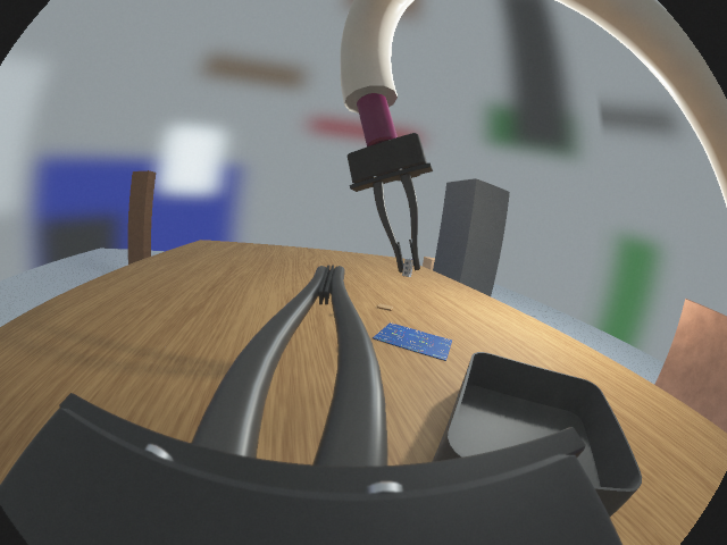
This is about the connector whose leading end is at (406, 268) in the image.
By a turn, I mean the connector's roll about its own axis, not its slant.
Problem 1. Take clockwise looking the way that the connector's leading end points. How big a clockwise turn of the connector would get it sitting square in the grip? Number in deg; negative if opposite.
+20.9

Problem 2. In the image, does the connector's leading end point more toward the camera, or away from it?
Toward

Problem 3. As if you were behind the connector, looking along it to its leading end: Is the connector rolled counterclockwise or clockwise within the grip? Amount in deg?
Counterclockwise, 20.9 degrees
